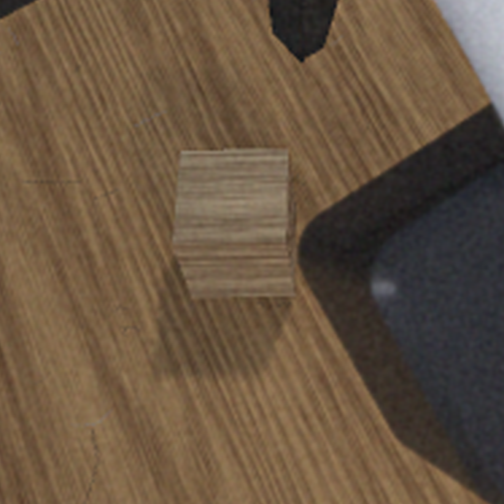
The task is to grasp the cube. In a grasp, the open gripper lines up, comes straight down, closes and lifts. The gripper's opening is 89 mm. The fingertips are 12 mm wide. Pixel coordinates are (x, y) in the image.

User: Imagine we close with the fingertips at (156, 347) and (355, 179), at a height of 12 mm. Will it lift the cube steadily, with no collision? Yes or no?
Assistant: No
